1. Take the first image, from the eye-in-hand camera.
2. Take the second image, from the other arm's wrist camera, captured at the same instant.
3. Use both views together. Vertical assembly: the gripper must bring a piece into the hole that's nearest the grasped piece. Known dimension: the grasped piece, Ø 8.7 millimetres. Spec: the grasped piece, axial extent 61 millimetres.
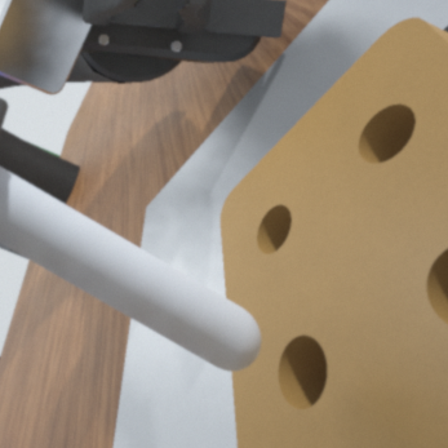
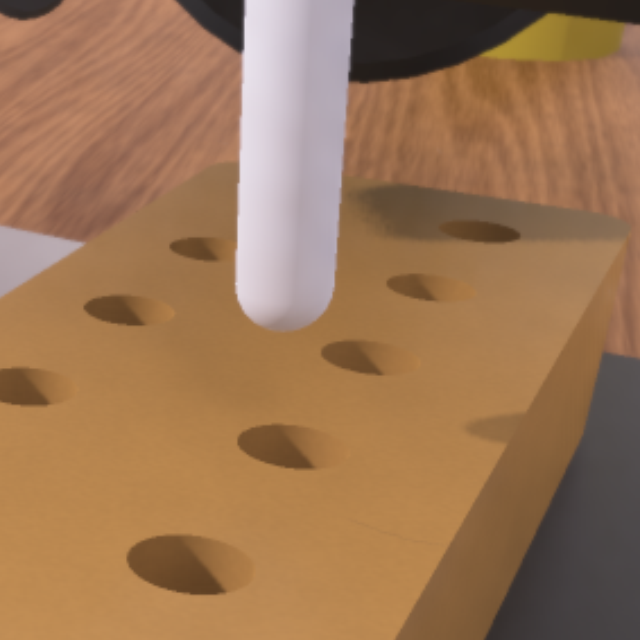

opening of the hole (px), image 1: (301, 370)
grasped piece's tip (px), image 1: (253, 351)
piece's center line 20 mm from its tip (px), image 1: (130, 279)
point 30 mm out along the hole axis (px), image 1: (120, 298)
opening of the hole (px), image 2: (293, 446)
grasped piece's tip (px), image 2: (282, 326)
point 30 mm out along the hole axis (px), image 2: (341, 124)
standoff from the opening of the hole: 10.6 mm
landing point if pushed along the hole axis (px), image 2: (267, 432)
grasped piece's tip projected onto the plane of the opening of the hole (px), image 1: (318, 376)

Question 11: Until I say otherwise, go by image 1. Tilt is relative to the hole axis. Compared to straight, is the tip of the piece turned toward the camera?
Yes

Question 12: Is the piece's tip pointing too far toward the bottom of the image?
Yes

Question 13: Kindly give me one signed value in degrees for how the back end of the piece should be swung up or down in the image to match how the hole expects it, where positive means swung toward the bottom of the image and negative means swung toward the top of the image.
+7.8°

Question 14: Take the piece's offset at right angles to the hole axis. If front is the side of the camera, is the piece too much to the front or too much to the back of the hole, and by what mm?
Too much to the front, 3.6 mm.

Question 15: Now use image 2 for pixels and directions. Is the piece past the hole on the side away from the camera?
Yes

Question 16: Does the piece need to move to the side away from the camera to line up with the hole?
No
